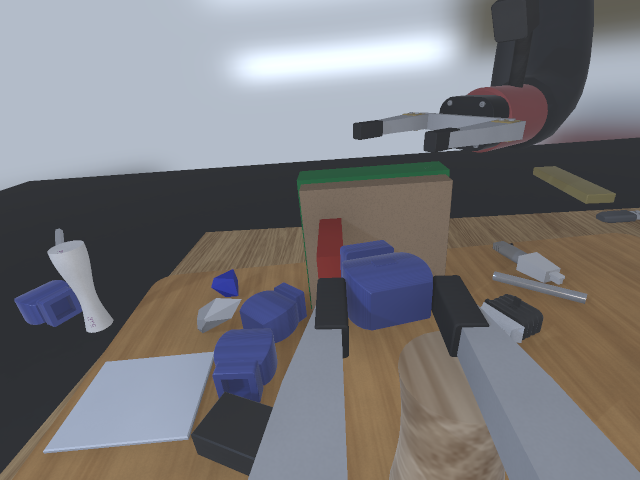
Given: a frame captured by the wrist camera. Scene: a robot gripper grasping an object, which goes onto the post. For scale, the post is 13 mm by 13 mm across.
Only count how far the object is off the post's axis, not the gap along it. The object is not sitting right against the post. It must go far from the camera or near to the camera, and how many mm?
Far from the camera, by 3.2 mm.
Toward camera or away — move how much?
3.2 mm away from the camera.
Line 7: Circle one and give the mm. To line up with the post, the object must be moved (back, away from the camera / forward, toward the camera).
Back, away from the camera, 3.2 mm
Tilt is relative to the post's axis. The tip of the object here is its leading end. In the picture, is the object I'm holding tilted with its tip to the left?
Yes
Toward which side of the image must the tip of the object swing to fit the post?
Right
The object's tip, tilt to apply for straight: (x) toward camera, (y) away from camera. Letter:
x
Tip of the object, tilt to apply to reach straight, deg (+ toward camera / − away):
3°
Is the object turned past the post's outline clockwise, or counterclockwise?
clockwise
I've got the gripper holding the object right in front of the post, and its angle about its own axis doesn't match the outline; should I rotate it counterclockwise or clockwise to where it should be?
Rotate it 2° counterclockwise.
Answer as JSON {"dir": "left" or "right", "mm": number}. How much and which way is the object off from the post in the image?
{"dir": "right", "mm": 15.2}
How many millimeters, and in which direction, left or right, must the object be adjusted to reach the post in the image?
15.2 mm, left
